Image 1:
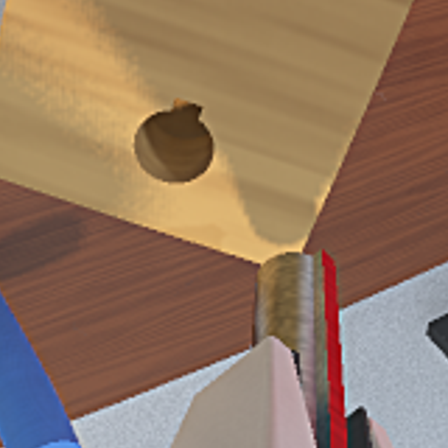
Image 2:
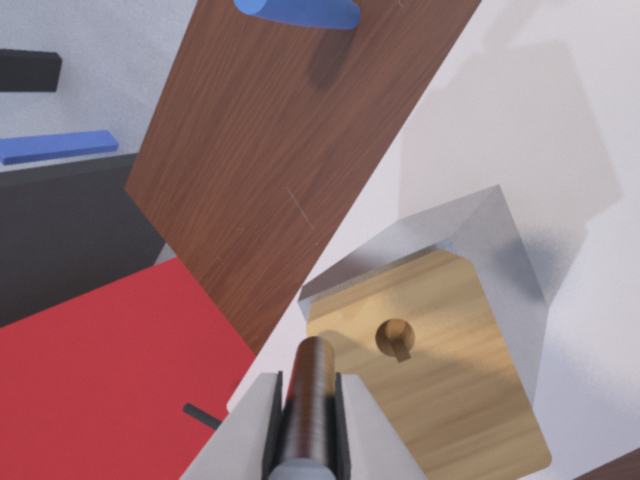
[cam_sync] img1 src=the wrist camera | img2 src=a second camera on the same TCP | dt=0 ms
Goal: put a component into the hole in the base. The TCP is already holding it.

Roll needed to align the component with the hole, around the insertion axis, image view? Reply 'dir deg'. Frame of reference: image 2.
ccw 26
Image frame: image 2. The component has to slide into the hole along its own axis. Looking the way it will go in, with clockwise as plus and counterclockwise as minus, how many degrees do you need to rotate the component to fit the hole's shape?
-26°
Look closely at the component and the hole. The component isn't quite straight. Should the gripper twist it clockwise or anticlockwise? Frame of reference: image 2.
anticlockwise
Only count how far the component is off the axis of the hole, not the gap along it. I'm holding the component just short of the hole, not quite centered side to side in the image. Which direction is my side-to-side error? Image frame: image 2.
Leftward.
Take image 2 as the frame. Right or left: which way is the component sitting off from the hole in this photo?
left
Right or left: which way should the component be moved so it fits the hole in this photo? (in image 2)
right
